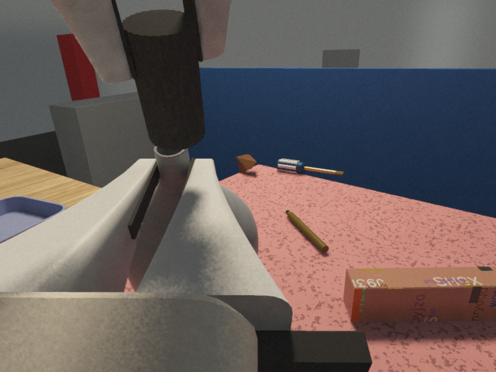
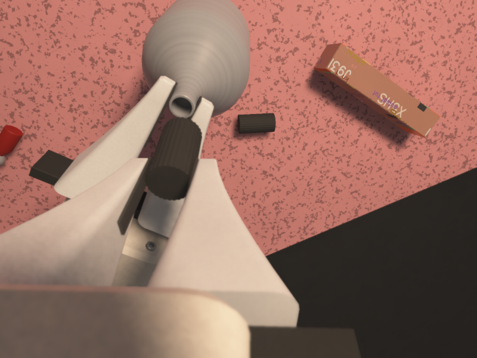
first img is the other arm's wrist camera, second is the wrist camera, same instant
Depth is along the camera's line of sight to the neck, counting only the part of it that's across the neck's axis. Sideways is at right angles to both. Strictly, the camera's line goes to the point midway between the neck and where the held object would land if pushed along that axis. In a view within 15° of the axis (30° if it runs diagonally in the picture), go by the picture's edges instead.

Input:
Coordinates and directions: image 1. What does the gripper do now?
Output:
Swing the held cap's rear end 3° away from the viewer, pivoting on its leading end. Shift the held cap 3 mm to the left and 7 mm away from the viewer. Then guide it straight on.
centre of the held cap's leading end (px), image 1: (177, 132)
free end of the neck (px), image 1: (170, 147)
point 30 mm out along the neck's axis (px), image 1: (148, 48)
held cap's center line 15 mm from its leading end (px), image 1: (168, 83)
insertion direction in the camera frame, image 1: [0.01, 0.72, 0.70]
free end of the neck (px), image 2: (181, 107)
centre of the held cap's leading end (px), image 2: (182, 134)
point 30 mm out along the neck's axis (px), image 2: (166, 147)
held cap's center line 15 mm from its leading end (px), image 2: (176, 157)
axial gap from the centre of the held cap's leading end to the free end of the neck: 9 mm
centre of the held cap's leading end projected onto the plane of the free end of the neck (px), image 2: (186, 123)
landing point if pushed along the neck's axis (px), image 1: (182, 158)
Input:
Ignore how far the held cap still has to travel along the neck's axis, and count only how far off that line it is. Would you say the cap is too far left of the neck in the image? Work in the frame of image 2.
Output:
No
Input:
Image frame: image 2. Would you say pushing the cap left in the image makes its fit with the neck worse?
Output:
No
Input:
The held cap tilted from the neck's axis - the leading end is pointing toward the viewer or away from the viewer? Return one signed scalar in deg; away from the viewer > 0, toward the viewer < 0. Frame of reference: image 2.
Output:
-2
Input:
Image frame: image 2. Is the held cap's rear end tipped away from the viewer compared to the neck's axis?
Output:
yes
